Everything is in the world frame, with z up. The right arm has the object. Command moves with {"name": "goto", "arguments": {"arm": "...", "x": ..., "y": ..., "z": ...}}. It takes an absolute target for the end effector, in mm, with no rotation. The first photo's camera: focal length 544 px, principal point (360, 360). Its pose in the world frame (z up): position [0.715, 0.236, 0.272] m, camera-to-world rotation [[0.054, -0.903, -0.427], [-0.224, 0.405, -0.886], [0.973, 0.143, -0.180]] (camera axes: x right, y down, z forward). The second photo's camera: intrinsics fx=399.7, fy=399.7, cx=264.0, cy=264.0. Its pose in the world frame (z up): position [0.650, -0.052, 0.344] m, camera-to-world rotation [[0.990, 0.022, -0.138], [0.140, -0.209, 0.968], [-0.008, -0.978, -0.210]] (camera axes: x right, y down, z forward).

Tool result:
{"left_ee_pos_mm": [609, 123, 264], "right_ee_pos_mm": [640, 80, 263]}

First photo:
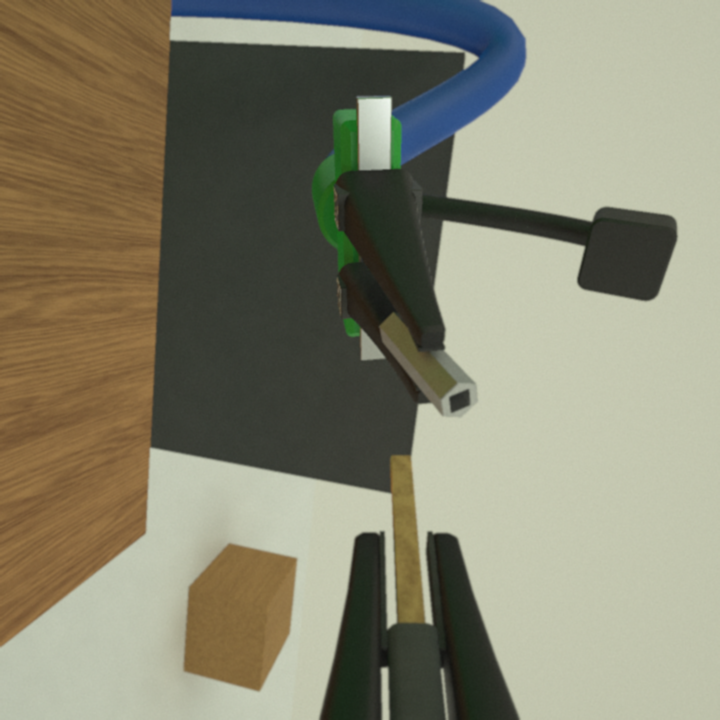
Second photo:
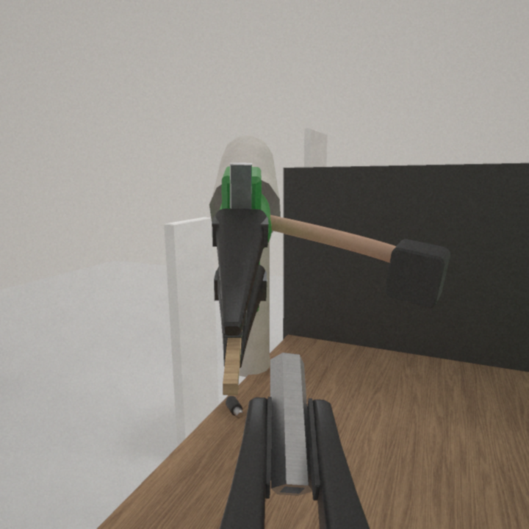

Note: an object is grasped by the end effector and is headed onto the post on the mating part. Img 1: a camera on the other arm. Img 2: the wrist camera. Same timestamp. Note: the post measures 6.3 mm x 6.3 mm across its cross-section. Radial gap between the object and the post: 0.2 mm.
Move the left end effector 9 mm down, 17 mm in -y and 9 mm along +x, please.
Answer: {"name": "goto", "arguments": {"arm": "left", "x": 618, "y": 106, "z": 255}}

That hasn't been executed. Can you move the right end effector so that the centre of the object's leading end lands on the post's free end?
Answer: {"name": "goto", "arguments": {"arm": "right", "x": 616, "y": 82, "z": 248}}
